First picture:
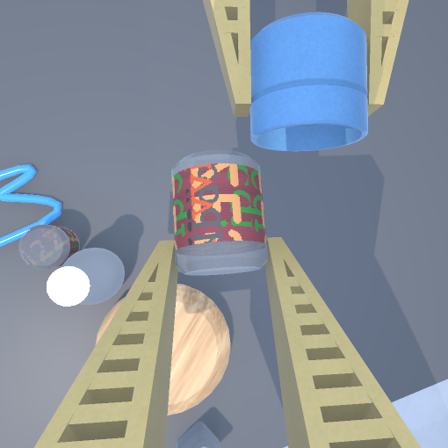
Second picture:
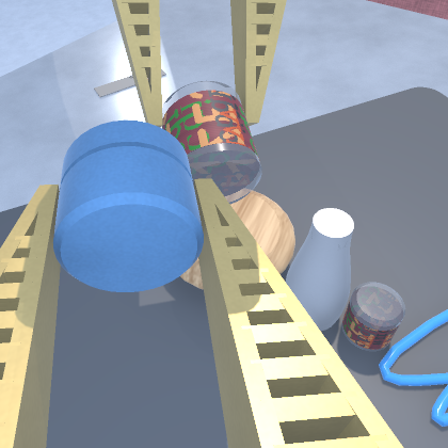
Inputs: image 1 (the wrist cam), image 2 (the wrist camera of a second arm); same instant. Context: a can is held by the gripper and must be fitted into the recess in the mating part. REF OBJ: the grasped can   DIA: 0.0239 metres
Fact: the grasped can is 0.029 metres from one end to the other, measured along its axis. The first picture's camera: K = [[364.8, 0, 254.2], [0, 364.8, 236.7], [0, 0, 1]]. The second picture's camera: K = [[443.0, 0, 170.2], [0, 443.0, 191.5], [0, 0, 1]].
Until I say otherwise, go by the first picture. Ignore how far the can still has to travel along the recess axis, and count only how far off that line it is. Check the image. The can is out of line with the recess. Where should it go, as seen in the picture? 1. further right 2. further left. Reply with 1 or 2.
1

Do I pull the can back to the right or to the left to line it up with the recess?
right

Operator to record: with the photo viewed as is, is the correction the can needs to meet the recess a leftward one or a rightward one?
Rightward

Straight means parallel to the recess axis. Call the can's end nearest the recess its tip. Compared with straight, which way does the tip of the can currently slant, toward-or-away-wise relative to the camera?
Away from the camera

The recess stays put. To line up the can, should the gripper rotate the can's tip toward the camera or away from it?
Rotate the tip 11.2° toward the camera.

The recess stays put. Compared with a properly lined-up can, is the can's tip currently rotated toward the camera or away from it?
The tip is rotated 11.2° away from the camera.

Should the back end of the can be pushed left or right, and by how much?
Left, 3.5°

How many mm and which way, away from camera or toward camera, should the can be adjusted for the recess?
7.2 mm toward the camera.

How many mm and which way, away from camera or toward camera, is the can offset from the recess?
7.2 mm away from the camera.
